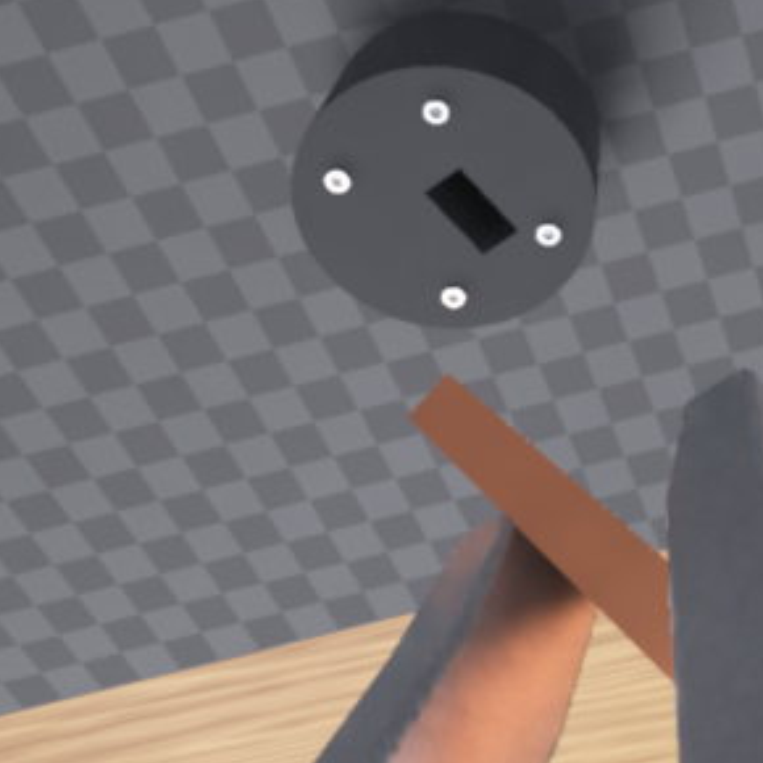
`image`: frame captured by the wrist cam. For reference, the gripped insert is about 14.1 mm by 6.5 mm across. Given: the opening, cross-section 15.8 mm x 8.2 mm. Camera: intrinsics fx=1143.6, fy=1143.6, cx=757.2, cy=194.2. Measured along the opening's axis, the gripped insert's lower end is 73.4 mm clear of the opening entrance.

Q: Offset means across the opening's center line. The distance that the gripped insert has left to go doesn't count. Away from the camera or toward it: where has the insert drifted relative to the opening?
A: Toward it
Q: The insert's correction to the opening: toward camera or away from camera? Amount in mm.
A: Away from camera, 13.7 mm.
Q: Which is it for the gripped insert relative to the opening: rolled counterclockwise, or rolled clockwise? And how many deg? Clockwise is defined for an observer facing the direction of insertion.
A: 0 degrees
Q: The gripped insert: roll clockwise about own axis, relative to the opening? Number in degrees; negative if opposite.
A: 0
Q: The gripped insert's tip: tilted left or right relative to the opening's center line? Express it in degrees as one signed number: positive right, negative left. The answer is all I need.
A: -27
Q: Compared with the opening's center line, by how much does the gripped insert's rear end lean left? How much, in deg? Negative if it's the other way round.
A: -27
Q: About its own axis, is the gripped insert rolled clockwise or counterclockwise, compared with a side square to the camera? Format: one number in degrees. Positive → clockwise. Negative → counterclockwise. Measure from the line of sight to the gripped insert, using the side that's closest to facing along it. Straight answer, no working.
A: -2
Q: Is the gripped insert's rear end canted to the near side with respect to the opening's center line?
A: Yes
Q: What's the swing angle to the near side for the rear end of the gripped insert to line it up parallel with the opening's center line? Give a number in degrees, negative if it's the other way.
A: -20
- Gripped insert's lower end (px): [467, 427]
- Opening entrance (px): [471, 212]
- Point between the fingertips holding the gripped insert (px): [640, 511]
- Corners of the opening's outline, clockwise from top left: [423, 192], [459, 167], [519, 231], [483, 254]
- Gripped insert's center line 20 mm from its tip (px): [547, 501]
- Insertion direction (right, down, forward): [-0.09, -0.47, 0.88]
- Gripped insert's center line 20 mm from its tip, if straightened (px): [442, 555]
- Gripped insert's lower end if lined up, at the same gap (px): [394, 506]
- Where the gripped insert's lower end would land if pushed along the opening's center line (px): [522, 152]
